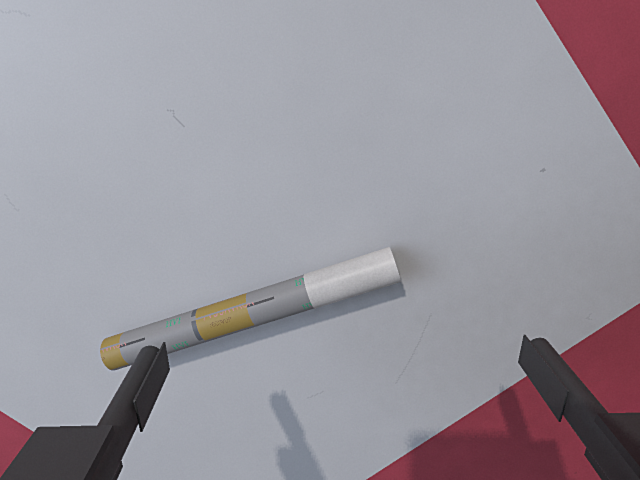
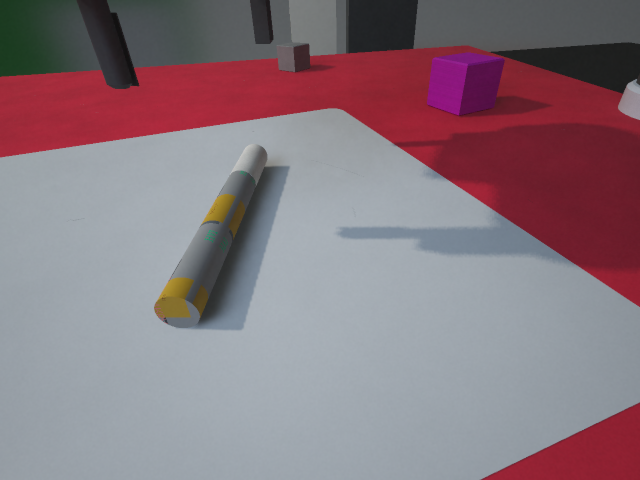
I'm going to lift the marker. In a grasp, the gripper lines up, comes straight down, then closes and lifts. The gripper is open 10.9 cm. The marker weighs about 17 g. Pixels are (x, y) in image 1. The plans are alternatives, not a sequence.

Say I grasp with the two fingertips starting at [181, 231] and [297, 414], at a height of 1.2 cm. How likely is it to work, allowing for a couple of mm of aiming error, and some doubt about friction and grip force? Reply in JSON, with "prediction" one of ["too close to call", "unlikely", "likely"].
{"prediction": "too close to call"}

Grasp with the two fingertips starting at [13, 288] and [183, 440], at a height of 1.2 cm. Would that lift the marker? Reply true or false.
false

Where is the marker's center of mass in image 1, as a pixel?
[248, 310]
